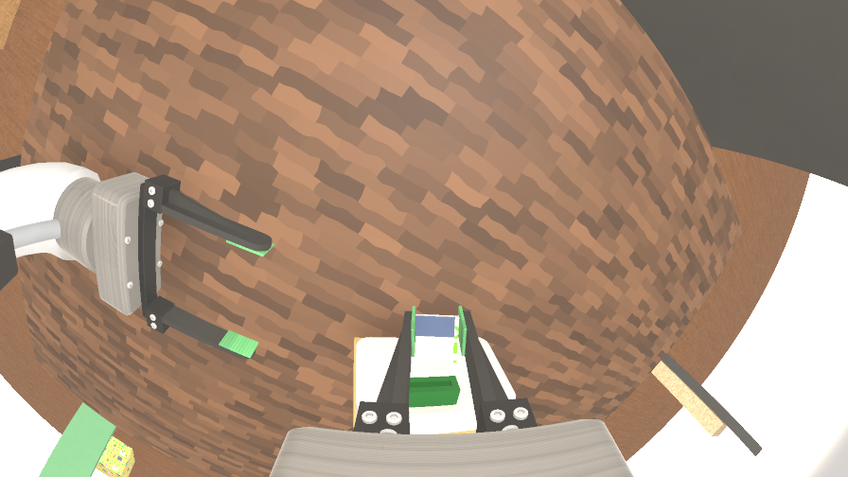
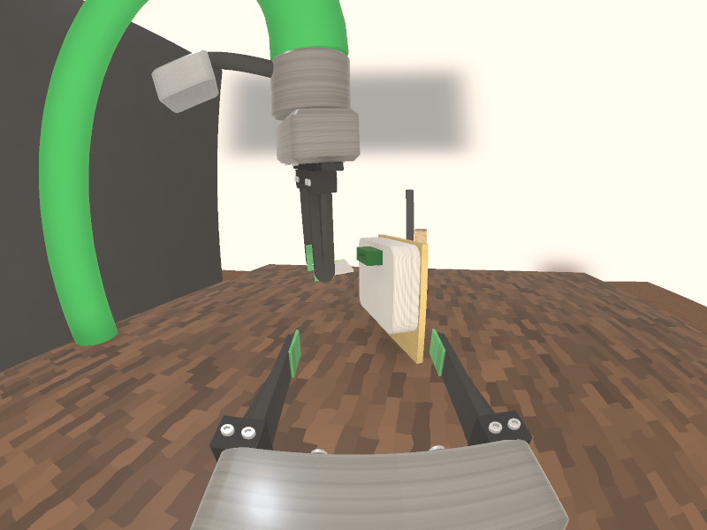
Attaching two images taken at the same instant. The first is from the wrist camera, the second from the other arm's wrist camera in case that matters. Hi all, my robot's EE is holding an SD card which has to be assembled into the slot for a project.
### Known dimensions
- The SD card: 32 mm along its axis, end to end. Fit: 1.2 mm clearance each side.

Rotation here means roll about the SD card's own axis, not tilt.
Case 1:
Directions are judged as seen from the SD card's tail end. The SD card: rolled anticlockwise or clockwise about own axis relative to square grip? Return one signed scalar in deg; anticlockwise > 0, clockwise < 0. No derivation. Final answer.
-5
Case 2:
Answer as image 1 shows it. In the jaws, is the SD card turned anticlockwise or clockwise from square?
Clockwise
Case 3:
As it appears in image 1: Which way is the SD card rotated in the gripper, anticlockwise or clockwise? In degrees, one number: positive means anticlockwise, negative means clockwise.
-5
